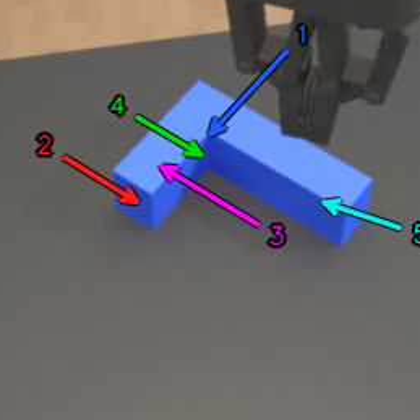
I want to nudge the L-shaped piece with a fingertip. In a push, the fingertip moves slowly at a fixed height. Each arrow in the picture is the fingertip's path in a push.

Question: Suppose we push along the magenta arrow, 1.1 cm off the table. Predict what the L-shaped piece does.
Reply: It slides, and turns clockwise by about 20° (seen from above).
